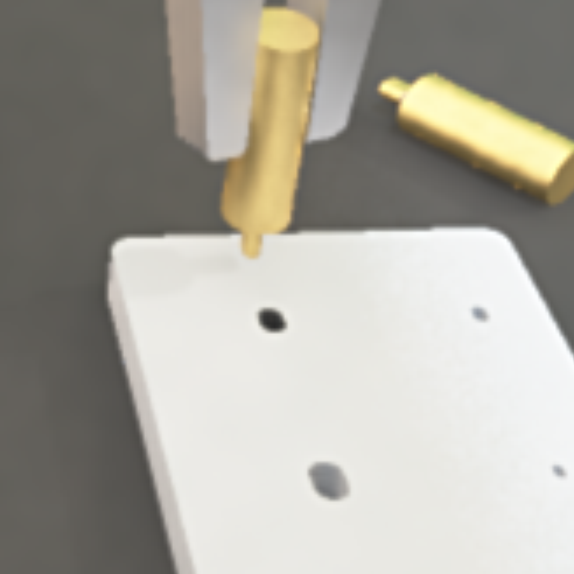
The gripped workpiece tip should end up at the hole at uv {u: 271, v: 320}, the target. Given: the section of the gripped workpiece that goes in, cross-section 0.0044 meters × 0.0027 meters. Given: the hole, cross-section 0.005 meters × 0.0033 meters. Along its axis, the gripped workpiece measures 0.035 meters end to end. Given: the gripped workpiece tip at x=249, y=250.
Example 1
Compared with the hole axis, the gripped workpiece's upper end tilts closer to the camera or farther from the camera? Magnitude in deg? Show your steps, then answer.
Tip at x=249, y=250
30 mm back along its center line: x=277, y=65
If it were straight, that would be at x=277, y=65
The difference has a component of 0.0 px farther from the camera
At about 3.7 px/mm, that's 0.0 / 3.7 = 0.0 mm
Its upper end leans asin(0.0 / 30) = 0° that way
Answer: 0°

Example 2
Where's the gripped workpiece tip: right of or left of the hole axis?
Left

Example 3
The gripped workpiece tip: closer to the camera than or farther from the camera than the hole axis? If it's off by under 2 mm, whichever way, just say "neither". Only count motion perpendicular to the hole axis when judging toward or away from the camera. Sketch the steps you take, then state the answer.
Tip at x=249, y=250, hole at x=271, y=320
Gap along the axis ≈ 1.9 mm
Pushed straight in, it lands at x=248, y=261
Its miss has a component of 55.1 px farther from the camera
Scale that way ≈ 4.19 px/mm
Offset = 55.1 / 4.19 = 13.2 mm
Answer: Farther
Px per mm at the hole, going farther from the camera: 4.4
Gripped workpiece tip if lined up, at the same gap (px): x=273, y=309
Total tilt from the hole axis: 0°
